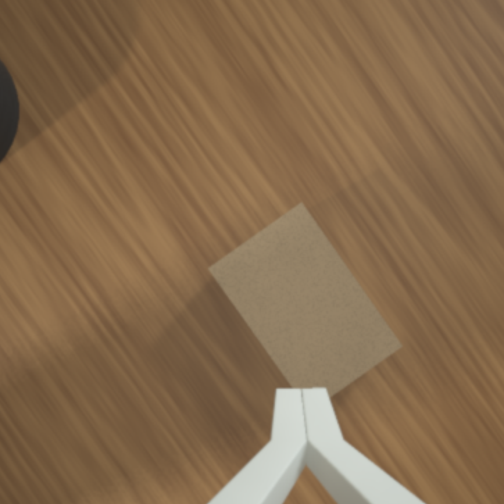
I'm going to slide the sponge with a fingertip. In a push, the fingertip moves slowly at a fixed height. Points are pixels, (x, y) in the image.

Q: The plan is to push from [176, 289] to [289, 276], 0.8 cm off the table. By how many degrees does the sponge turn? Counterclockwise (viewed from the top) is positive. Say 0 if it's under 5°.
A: -31
